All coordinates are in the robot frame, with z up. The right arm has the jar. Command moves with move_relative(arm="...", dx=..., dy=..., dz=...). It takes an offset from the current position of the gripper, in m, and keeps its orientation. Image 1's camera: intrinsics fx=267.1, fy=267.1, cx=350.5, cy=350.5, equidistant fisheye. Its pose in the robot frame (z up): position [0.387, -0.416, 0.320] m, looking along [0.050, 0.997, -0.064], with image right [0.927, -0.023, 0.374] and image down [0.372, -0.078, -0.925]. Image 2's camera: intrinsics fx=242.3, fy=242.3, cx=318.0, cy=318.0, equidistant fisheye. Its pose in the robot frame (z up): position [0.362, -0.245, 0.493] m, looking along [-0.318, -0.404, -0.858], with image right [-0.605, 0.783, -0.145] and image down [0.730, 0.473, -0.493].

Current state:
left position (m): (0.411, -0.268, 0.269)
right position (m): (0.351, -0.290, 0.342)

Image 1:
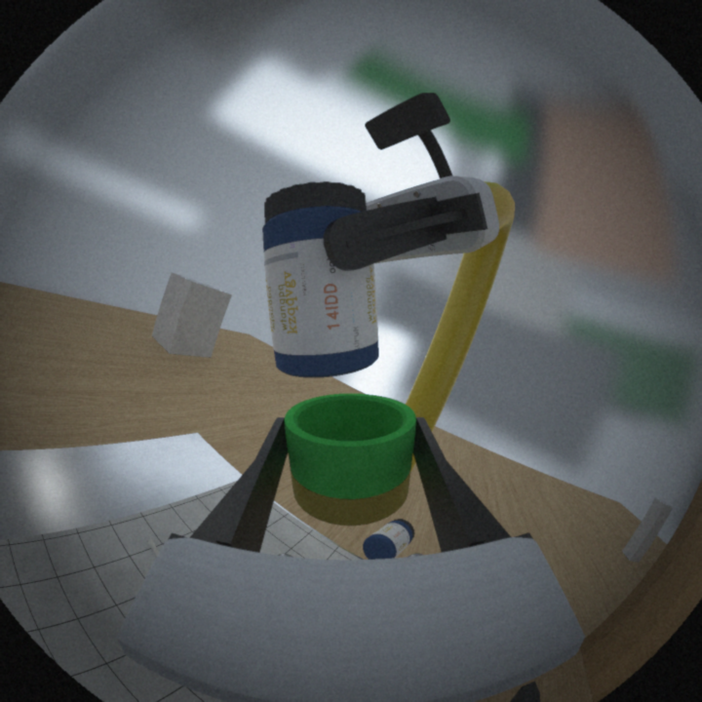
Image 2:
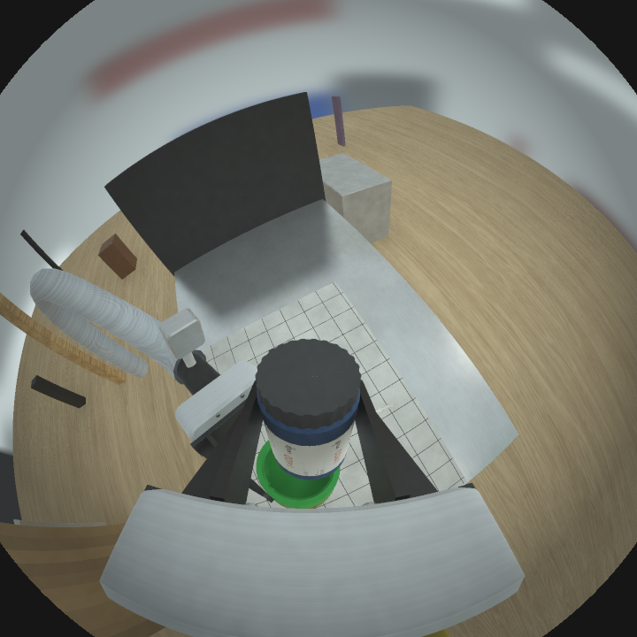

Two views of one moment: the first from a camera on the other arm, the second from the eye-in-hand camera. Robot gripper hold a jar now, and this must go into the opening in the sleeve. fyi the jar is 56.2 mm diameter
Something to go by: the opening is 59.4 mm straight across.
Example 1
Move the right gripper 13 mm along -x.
move_relative(arm="right", dx=-0.013, dy=0.000, dz=0.000)
